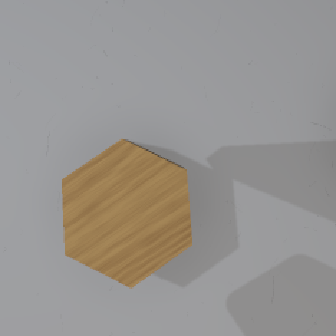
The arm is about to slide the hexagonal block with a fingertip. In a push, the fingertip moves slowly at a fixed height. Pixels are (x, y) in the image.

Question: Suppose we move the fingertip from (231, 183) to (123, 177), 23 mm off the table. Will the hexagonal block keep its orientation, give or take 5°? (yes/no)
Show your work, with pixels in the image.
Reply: In the image, it goes mostly left.
The center of mass is at (129, 206).
The push's line passes above the center of mass.
Pushing left, above the center of mass, turns it counterclockwise.
Answer: no
